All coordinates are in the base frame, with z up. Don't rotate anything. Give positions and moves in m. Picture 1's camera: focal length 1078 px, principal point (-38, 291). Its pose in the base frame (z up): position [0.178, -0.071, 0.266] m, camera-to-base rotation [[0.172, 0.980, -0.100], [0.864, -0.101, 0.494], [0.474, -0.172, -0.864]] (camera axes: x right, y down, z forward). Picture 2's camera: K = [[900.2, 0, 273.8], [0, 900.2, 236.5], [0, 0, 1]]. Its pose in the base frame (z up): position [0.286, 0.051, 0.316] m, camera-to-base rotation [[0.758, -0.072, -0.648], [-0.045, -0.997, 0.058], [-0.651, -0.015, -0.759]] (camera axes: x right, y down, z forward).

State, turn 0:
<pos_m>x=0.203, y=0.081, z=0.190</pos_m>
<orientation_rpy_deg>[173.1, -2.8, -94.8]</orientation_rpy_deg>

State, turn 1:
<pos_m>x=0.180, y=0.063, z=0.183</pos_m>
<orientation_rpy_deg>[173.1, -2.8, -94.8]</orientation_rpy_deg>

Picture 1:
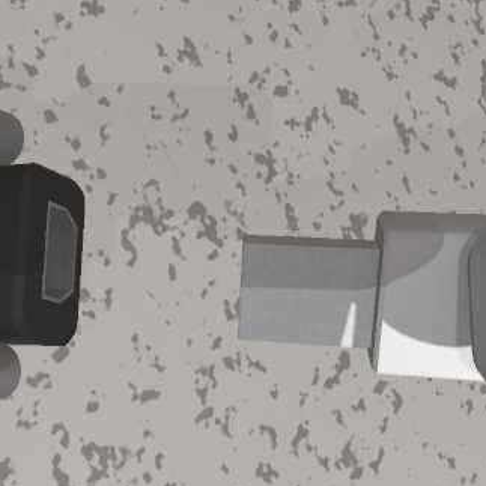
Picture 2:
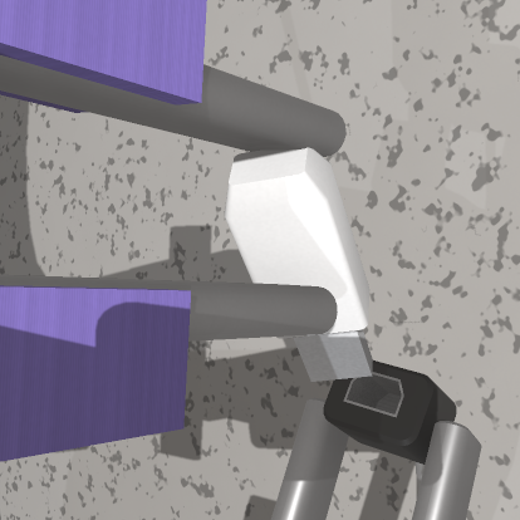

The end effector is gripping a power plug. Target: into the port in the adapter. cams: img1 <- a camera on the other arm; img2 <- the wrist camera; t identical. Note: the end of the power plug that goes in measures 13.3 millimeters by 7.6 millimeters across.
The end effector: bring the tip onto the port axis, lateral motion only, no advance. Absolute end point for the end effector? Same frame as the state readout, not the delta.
x=0.175, y=0.066, z=0.182
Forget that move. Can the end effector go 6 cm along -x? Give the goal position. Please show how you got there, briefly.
Now at x=0.180, y=0.063, z=0.183
Move by x=-0.060, y=0.000, z=0.000
x: 0.180 - 0.060 = 0.120
y: 0.063 + 0.000 = 0.063
z: 0.183 + 0.000 = 0.183
Answer: x=0.120, y=0.063, z=0.183
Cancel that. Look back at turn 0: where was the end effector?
x=0.203, y=0.081, z=0.190
